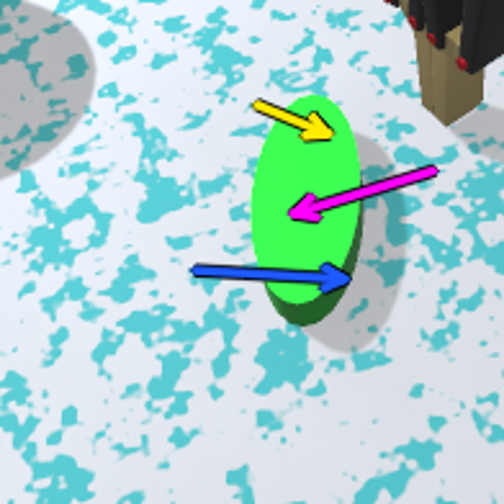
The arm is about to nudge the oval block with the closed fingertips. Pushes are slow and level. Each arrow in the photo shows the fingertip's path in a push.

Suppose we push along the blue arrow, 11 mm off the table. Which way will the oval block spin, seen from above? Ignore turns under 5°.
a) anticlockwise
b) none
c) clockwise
a

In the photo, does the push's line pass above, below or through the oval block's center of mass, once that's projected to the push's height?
Below it

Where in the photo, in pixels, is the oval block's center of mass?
(308, 205)

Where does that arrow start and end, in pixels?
From (196, 270) to (345, 279)
